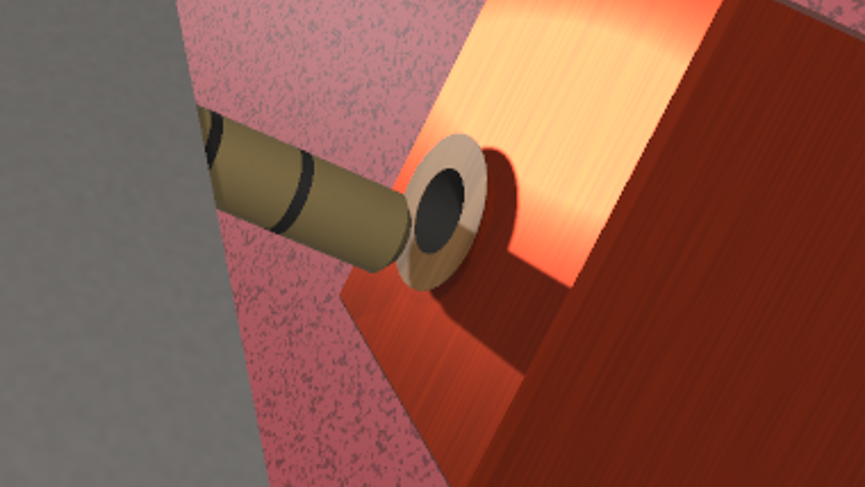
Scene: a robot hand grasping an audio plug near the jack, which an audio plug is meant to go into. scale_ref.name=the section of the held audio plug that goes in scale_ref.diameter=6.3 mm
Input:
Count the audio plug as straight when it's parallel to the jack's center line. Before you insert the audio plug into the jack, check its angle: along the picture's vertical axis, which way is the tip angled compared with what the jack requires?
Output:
Down
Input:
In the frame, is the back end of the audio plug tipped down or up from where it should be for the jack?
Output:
up
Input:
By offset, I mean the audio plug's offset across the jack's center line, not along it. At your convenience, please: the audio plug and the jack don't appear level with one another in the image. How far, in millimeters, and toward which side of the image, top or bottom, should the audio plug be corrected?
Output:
Toward the top, 2.9 mm
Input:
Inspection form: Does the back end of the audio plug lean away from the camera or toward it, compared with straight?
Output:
The back end leans 2° away from the camera.
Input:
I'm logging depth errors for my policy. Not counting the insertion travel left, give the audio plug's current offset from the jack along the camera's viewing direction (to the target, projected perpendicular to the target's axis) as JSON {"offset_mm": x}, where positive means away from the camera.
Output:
{"offset_mm": 2.2}
